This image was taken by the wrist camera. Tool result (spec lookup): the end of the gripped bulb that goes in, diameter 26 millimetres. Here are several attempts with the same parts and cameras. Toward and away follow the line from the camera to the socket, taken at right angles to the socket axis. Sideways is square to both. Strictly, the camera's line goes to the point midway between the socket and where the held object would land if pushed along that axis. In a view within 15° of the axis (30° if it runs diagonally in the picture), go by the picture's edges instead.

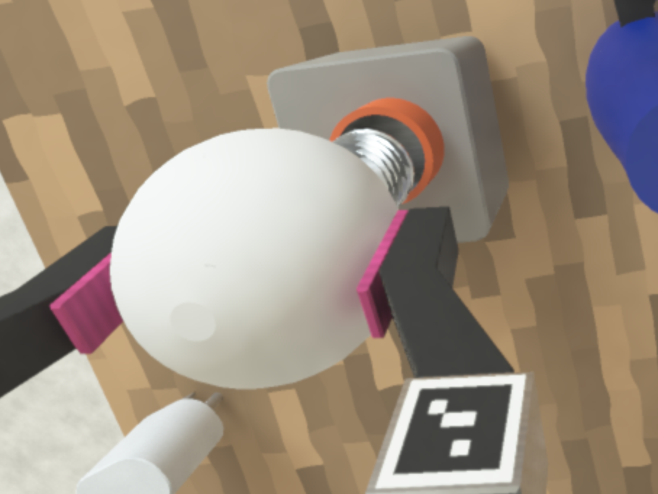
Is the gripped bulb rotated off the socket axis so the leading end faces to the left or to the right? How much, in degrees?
0°
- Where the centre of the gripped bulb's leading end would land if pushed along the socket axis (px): [378, 165]

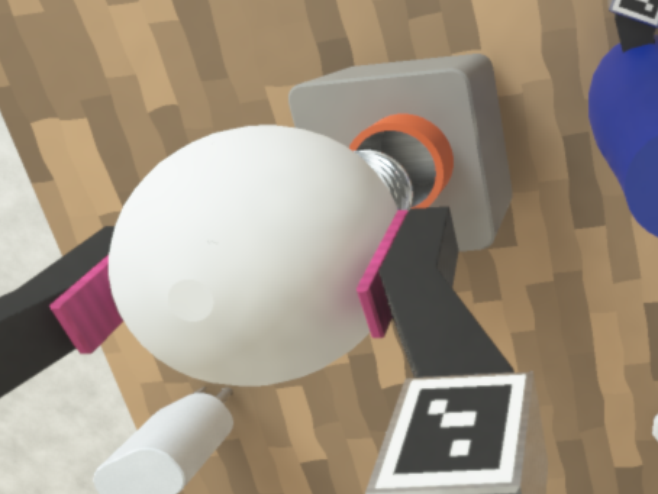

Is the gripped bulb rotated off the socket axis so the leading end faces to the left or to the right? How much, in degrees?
Left, 1°
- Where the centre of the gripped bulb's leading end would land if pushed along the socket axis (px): [389, 175]

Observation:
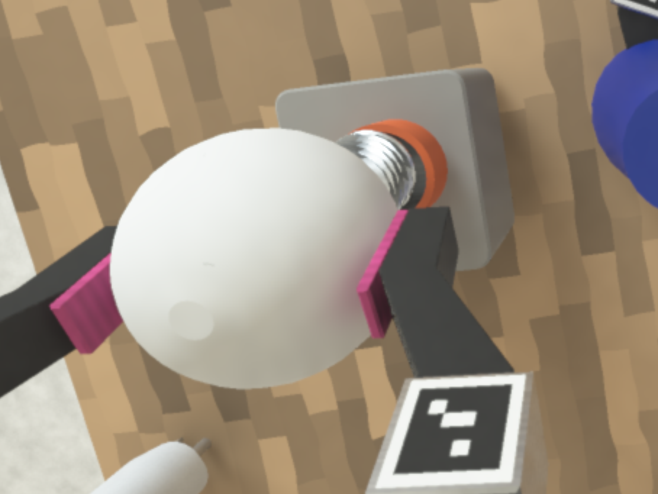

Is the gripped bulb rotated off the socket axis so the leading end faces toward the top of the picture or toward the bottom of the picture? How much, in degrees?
Up, 7°
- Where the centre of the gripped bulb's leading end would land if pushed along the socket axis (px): [376, 170]

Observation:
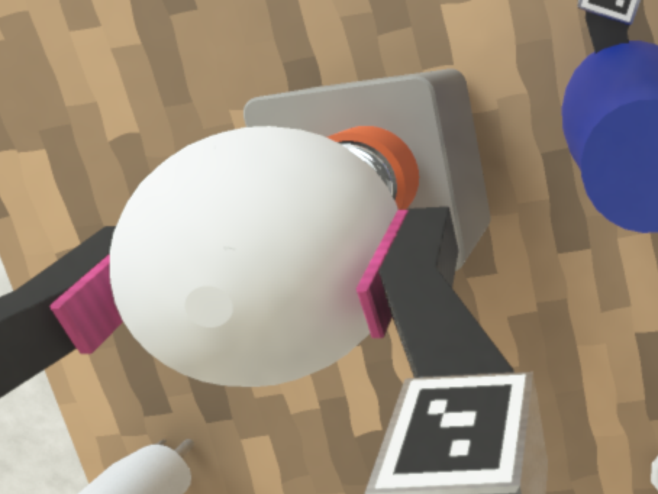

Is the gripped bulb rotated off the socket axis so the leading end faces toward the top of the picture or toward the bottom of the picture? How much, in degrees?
Up, 4°
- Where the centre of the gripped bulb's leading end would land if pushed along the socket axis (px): [352, 184]

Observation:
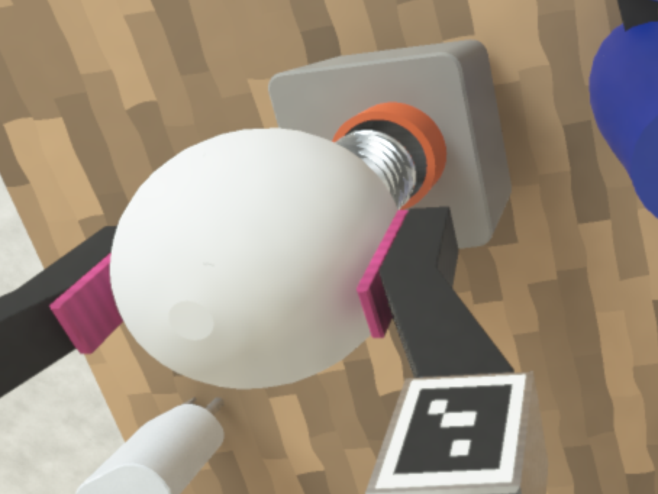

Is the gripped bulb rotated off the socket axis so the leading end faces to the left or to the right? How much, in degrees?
0°
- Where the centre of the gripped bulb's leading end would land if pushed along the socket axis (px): [377, 168]

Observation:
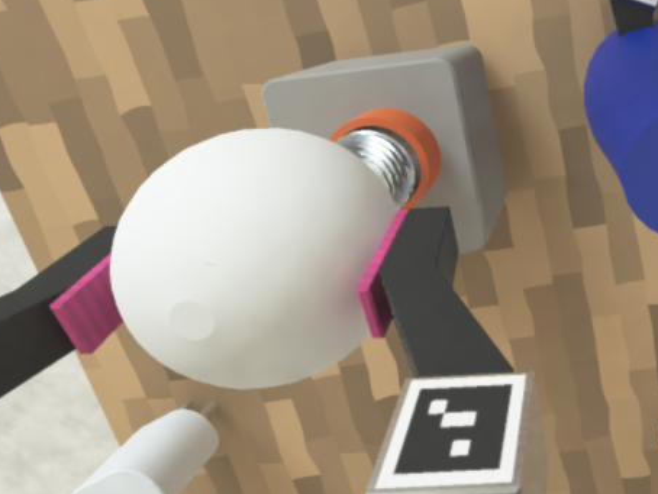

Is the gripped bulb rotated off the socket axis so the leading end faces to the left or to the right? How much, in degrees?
0°
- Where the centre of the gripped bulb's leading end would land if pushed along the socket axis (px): [376, 169]

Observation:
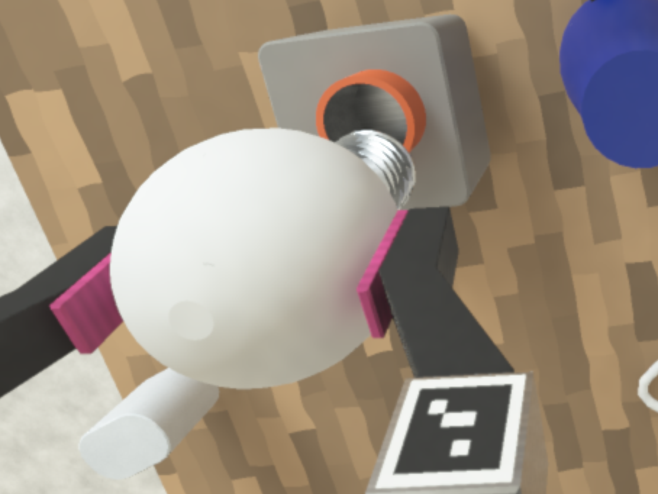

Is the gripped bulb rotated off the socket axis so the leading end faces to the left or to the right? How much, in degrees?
Right, 1°
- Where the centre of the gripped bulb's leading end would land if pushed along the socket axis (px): [395, 152]

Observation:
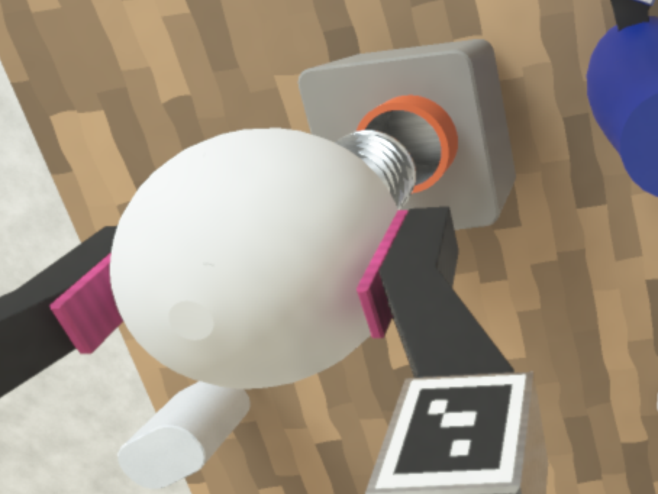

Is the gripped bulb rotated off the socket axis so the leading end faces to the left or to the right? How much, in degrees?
0°
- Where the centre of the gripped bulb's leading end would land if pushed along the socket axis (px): [401, 149]
